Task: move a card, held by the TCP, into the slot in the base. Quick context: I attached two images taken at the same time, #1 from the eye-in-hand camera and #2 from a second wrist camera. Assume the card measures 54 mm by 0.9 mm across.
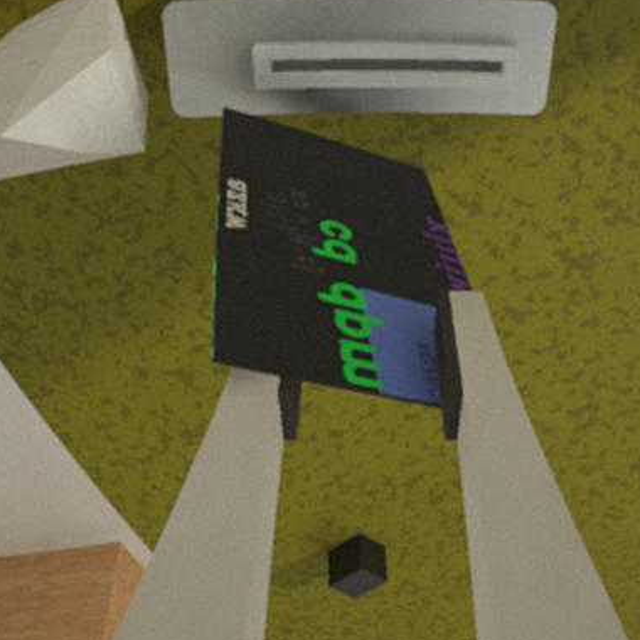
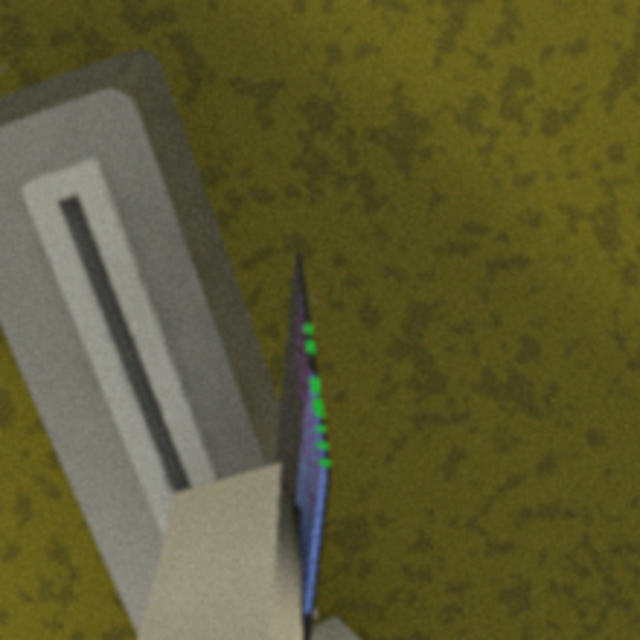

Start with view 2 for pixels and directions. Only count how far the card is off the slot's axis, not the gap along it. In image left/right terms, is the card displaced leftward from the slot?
No

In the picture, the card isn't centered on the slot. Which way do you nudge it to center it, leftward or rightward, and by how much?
Leftward, 22.9 mm

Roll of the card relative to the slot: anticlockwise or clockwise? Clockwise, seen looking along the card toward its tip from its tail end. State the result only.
clockwise

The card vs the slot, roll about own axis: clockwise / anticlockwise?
clockwise

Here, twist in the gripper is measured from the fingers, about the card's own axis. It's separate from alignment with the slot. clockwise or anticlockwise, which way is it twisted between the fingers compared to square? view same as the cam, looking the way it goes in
clockwise

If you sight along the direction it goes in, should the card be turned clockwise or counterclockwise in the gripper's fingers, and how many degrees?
Counterclockwise, 23.9 degrees

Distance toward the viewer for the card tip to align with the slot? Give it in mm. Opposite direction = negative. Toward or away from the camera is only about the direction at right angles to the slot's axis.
5.4

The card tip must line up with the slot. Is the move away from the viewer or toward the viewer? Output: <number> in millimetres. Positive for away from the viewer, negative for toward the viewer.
-5.4

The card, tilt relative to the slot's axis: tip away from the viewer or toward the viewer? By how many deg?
5.8° away

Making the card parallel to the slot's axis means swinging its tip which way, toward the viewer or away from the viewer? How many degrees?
5.8° toward

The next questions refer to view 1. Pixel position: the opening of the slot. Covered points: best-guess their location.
(387, 65)

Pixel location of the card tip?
(327, 139)

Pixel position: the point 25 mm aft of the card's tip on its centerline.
(337, 191)

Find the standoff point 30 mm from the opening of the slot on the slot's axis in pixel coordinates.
(398, 114)

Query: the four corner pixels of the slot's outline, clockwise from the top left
(270, 61), (502, 62), (501, 73), (271, 73)

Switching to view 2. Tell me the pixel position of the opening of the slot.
(134, 370)

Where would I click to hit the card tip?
(281, 429)

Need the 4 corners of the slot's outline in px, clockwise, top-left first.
(57, 203), (76, 196), (204, 523), (186, 528)

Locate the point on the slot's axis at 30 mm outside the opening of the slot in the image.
(110, 460)

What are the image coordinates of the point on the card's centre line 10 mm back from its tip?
(281, 452)

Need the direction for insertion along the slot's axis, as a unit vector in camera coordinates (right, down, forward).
[-0.01, -0.57, 0.82]

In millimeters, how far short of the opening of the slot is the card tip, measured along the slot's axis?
2.8 mm

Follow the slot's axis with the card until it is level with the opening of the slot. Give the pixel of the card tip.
(281, 421)

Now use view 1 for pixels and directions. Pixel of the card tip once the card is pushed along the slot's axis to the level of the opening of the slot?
(327, 134)

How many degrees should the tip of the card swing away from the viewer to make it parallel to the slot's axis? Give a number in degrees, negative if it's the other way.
2.8

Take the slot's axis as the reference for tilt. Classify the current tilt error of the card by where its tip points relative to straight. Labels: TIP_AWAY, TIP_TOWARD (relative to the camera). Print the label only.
TIP_TOWARD
